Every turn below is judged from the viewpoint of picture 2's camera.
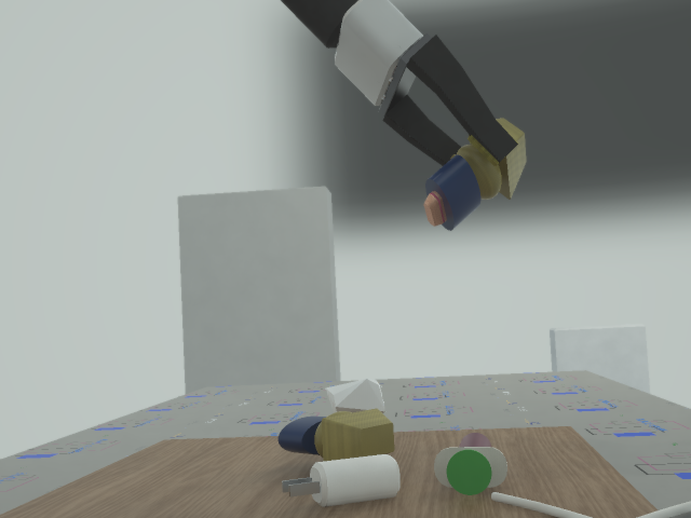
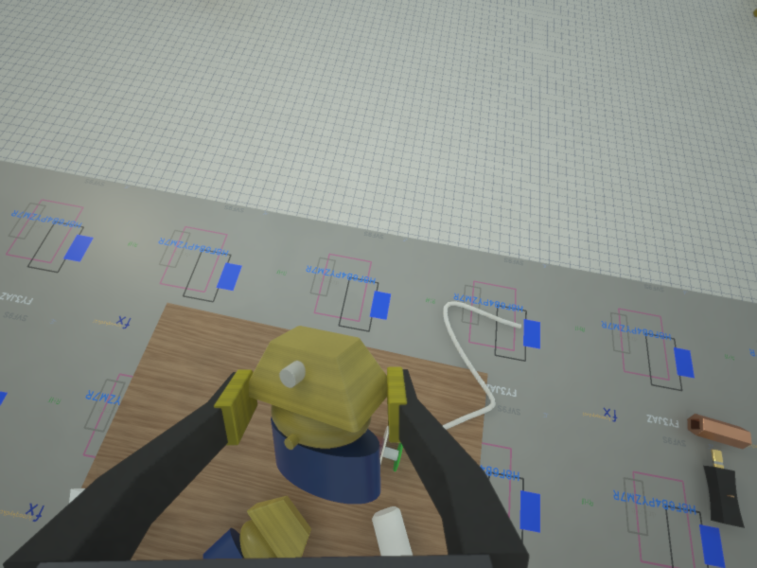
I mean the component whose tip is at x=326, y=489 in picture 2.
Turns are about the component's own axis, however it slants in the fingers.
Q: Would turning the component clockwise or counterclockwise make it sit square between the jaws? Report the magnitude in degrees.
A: 28° counterclockwise
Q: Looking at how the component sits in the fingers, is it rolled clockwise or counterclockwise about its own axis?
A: Clockwise
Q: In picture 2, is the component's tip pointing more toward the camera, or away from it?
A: Away
